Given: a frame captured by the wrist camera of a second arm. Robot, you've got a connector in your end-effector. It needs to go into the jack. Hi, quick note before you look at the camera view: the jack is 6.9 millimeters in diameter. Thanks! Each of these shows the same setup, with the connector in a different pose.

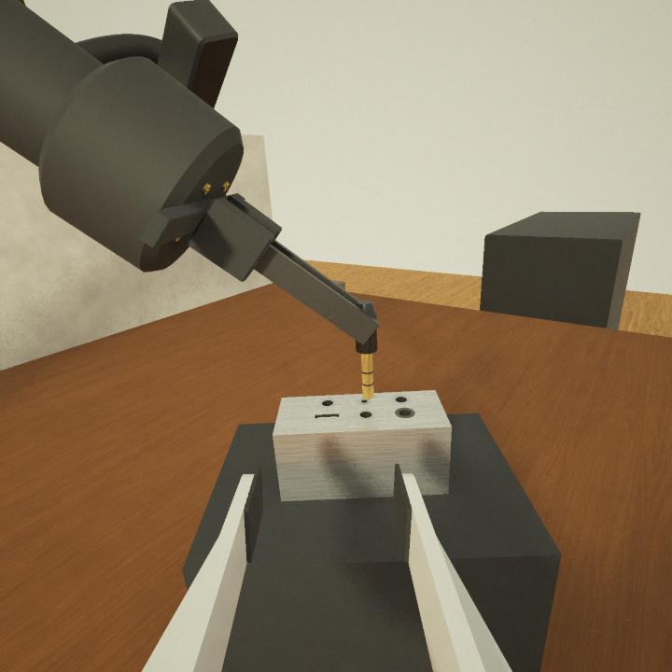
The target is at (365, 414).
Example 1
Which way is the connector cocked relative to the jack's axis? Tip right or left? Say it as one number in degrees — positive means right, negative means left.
0

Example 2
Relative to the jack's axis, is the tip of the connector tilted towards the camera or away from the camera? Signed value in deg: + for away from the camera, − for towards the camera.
1

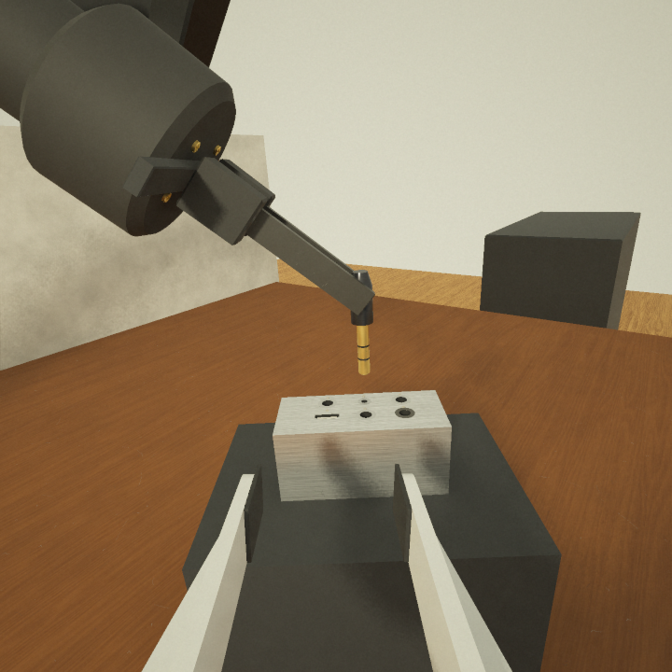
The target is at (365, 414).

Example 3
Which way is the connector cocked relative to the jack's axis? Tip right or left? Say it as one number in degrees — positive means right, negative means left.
0

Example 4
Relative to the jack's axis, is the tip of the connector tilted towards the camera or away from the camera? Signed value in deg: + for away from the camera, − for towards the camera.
0

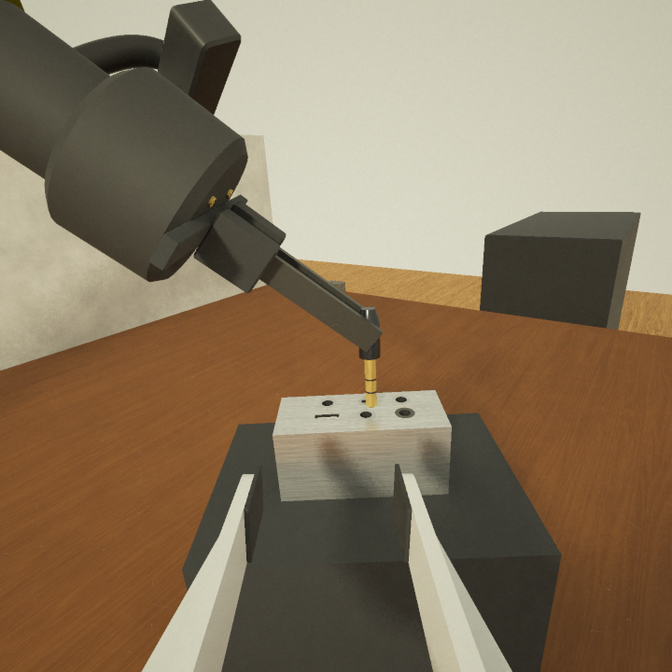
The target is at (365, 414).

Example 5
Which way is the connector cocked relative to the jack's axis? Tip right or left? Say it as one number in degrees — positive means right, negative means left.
0

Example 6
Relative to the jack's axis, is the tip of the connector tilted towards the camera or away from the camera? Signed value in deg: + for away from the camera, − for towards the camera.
-4

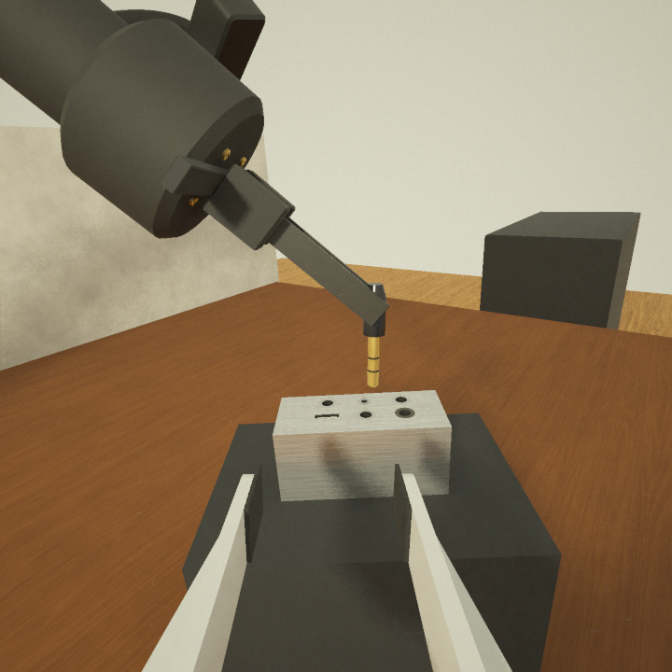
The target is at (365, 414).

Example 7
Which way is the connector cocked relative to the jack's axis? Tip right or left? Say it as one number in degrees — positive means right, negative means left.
-3

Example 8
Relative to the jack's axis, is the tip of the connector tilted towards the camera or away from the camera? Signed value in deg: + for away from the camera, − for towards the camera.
-4

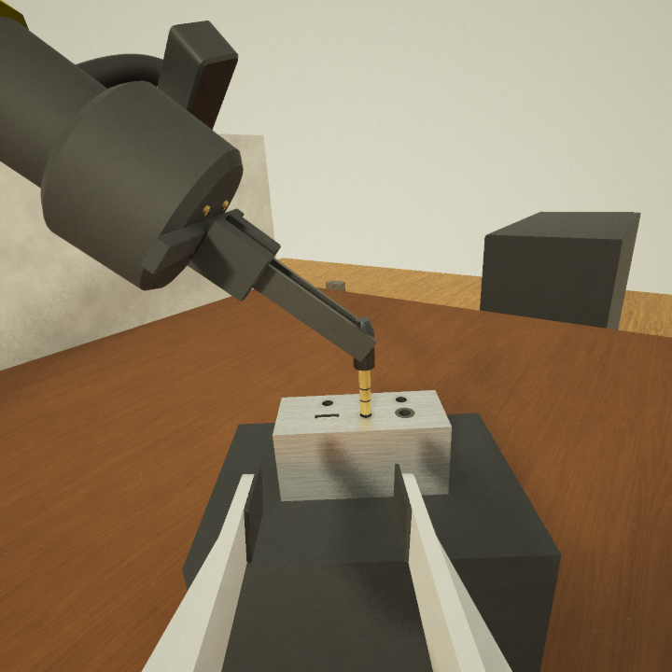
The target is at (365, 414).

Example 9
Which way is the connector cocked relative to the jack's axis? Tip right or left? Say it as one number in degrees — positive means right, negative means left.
0

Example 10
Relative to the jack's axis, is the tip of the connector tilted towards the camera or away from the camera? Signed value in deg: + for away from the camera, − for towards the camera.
0

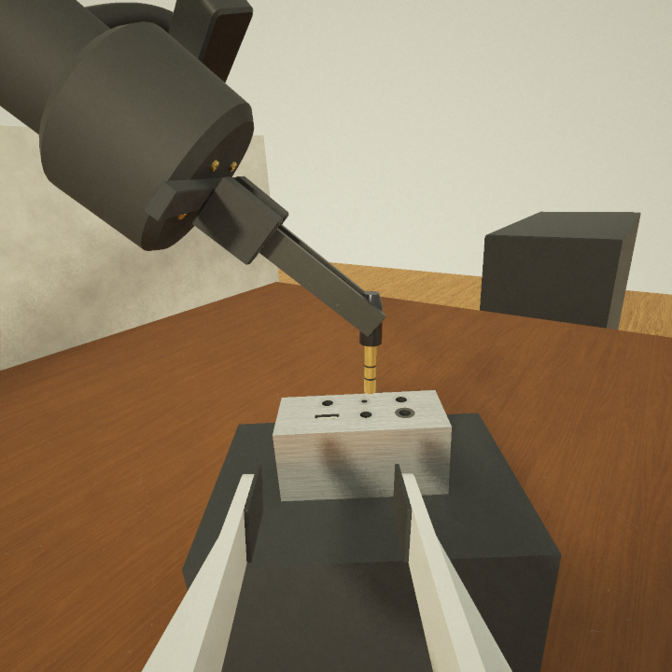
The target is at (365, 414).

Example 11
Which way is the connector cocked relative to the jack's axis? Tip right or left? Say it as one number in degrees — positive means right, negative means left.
-2

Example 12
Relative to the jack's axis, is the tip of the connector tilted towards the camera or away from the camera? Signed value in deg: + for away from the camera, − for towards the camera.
0

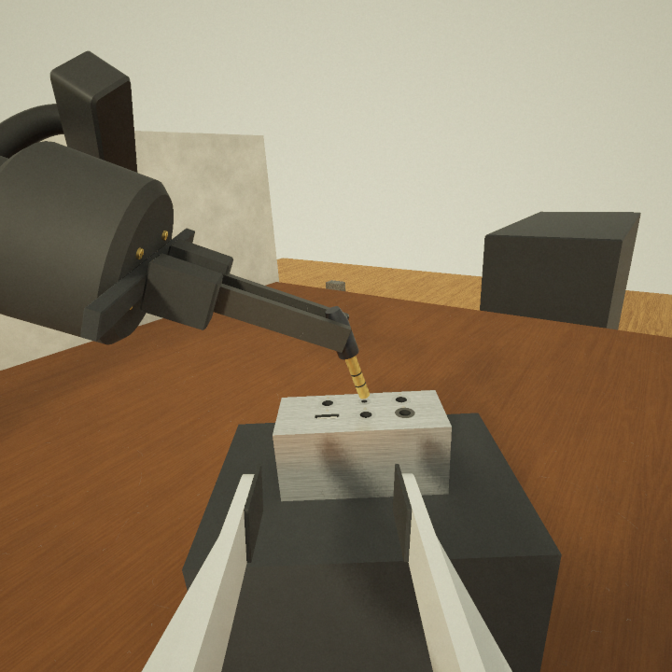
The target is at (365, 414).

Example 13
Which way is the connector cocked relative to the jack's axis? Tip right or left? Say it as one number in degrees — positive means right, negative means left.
15

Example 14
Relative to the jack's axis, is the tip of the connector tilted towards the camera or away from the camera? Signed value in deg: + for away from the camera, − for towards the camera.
7

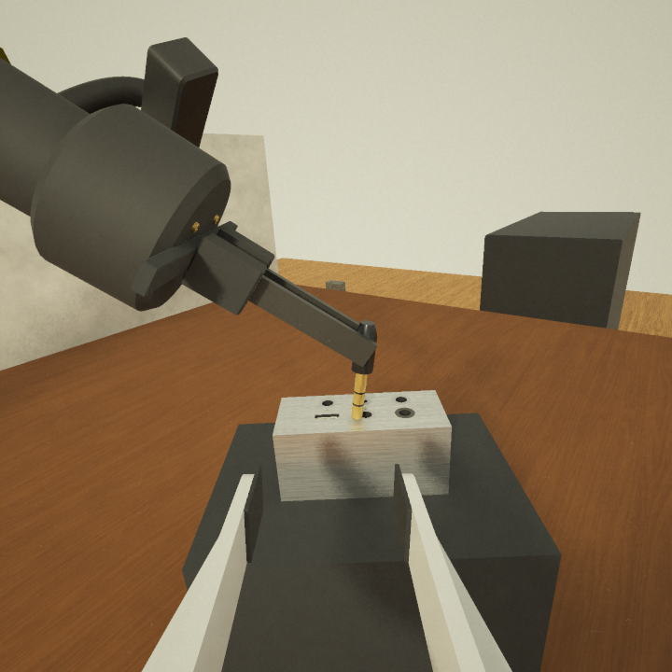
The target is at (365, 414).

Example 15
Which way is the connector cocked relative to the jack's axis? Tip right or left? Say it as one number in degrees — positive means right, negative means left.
-8

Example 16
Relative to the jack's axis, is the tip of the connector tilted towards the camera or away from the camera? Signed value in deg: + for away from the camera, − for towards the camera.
-1
